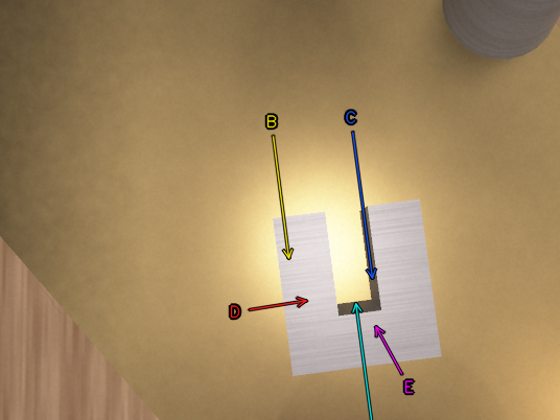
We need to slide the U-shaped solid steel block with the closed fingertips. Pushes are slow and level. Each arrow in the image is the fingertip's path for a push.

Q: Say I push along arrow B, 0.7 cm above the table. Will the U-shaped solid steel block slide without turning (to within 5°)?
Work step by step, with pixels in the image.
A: The push goes from (273, 135) to (288, 258).
In the image, it goes mostly down.
The center of mass is at (354, 288).
The push's line passes left of the center of mass.
Pushing down, left of the center of mass, turns it counterclockwise.
Answer: No
